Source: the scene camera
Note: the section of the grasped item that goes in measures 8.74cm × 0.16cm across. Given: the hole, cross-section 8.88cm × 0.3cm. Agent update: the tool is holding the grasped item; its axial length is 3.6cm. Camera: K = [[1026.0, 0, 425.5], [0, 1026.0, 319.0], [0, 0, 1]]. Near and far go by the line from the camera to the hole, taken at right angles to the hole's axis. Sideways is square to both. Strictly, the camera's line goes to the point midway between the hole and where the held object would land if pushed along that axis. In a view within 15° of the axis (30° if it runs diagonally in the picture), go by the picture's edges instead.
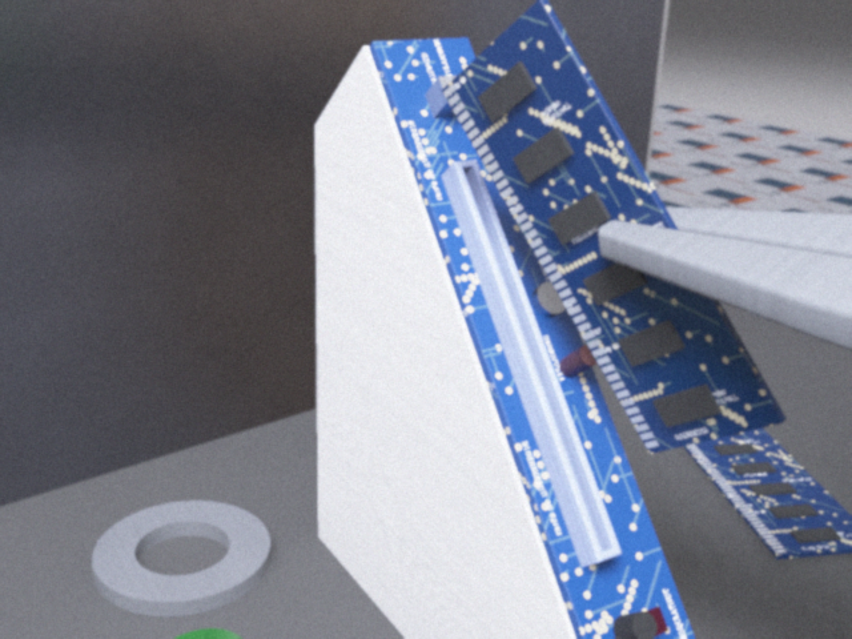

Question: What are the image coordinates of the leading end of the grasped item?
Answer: x=547, y=271

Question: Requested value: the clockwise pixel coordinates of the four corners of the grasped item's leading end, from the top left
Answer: x=445, y=99, x=451, y=97, x=649, y=441, x=644, y=445

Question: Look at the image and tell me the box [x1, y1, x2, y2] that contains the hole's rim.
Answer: [463, 168, 613, 548]

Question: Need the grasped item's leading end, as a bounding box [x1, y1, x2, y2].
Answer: [445, 97, 649, 445]

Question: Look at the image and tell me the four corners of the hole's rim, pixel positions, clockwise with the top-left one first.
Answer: x=463, y=170, x=474, y=168, x=613, y=544, x=601, y=548

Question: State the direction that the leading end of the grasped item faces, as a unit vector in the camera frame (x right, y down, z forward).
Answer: [-0.47, 0.26, 0.84]

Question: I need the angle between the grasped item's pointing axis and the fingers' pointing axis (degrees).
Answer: 30

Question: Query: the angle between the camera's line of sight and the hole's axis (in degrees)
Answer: 37

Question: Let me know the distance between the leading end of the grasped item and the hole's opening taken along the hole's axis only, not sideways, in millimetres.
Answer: 12

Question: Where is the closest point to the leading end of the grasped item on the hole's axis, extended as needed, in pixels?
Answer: x=563, y=329

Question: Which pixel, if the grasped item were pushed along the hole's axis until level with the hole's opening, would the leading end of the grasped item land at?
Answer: x=520, y=292

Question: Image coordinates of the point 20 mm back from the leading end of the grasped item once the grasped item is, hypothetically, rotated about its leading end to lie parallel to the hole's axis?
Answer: x=600, y=230

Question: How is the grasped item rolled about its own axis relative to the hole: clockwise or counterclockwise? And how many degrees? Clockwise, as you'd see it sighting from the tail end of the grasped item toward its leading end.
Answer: 17 degrees counterclockwise

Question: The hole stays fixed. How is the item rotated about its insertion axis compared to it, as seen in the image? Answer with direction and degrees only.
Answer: counterclockwise 17 degrees

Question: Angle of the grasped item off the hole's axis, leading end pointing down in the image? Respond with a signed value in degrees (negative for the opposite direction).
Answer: -7

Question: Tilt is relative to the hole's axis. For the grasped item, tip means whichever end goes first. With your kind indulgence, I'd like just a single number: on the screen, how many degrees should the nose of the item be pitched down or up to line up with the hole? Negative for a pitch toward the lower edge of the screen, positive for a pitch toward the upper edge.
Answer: -7°
